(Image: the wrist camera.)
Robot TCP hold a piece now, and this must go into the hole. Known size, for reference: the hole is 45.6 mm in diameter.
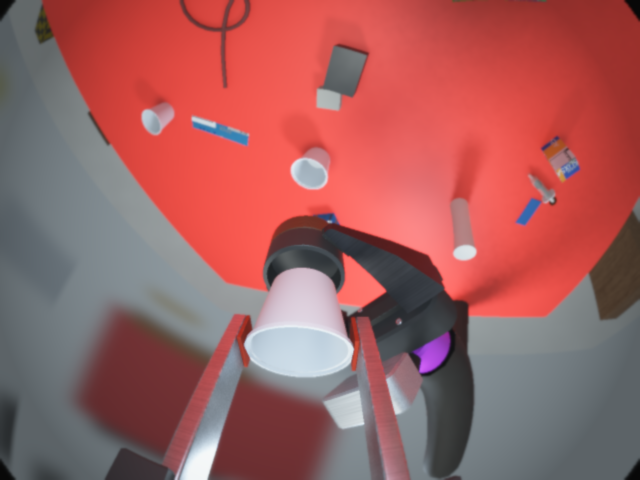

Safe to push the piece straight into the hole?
Yes. It's lined up and straight, so guide it straight in.
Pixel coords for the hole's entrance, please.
[303, 279]
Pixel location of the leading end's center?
[303, 291]
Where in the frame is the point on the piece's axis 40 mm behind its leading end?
[299, 352]
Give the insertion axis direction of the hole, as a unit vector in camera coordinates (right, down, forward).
[0.00, -0.57, 0.82]
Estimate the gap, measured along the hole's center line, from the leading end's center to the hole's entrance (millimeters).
10.4 mm
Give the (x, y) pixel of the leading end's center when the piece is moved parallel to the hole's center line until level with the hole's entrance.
[304, 279]
